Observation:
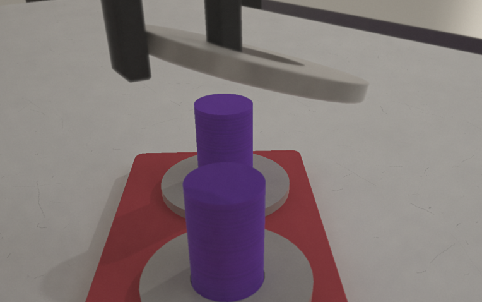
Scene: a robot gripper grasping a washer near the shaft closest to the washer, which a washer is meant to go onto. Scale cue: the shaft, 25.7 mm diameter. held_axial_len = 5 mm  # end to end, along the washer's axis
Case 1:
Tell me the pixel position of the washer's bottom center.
(252, 70)
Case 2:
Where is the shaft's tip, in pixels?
(224, 181)
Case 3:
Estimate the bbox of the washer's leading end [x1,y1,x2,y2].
[134, 42, 363, 103]
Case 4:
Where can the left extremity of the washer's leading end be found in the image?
(137, 43)
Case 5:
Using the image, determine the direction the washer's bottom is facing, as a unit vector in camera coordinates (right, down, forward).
[-0.24, 0.91, 0.33]
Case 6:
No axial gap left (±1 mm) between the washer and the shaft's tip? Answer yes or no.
no
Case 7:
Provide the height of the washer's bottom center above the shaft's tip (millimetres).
35.7 mm
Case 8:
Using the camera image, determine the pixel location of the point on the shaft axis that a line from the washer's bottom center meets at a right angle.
(220, 68)
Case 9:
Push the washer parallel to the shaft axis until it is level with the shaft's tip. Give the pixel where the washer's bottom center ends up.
(252, 185)
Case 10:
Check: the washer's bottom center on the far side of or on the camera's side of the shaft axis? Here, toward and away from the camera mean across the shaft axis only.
camera's side
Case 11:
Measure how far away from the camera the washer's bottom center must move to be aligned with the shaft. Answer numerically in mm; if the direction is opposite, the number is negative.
2.4
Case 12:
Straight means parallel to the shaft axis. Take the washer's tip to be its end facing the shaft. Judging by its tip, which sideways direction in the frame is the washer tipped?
Left
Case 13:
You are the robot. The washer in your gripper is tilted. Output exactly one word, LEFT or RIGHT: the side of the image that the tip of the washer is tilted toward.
LEFT
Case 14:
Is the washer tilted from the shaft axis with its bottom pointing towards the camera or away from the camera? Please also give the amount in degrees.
towards, 11°
